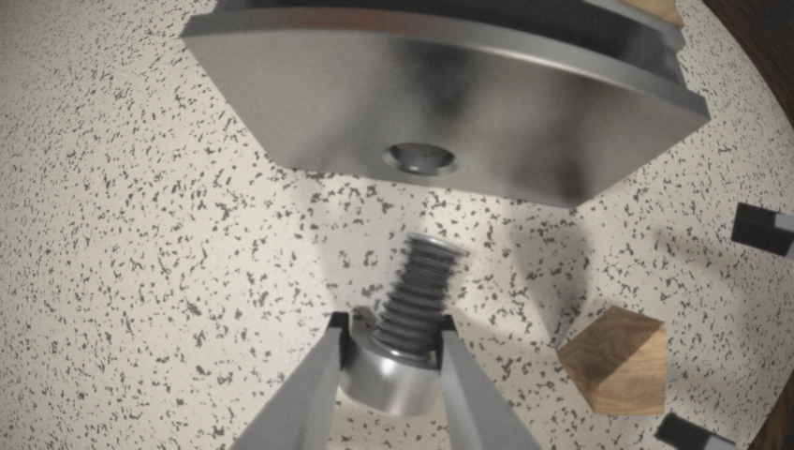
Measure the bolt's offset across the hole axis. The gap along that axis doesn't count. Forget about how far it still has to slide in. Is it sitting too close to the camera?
No
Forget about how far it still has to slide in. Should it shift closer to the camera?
Yes
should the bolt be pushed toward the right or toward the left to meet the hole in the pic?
toward the left
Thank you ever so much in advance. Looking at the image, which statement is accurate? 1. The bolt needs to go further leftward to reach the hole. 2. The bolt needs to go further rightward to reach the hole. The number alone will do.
1
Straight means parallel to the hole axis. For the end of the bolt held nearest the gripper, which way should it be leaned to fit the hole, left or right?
right
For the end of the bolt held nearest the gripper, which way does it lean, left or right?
left
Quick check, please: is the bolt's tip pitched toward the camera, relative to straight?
Yes
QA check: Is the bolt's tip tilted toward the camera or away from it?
The tip is tilted 6.0° toward the camera.
